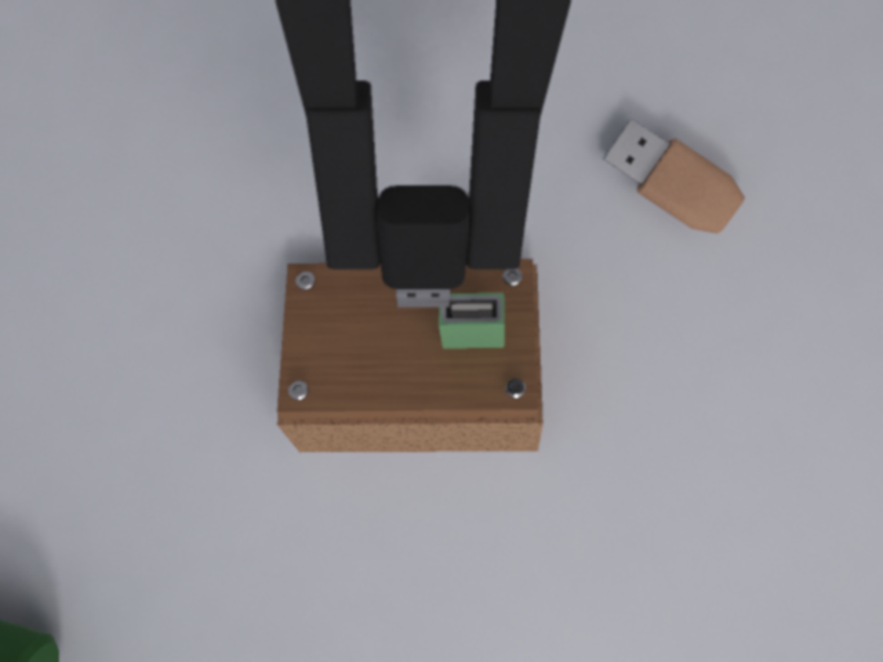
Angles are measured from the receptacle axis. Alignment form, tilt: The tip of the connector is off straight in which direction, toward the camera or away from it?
The tip is off straight by 6° toward the camera.
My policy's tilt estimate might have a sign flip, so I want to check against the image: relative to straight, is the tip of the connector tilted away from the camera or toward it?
The tip is tilted toward the camera.
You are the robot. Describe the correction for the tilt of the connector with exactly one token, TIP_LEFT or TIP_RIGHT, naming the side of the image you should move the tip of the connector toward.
TIP_RIGHT
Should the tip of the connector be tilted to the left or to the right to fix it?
The tip should be tilted to the right.
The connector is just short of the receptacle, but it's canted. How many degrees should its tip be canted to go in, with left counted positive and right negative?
-5°
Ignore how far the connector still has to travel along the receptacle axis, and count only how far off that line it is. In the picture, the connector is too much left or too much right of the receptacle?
Too much left
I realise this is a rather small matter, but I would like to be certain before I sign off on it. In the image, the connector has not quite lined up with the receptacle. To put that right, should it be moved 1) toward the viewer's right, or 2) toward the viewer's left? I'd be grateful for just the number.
1
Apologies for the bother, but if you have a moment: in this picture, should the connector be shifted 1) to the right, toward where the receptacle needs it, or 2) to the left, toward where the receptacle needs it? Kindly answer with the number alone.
1
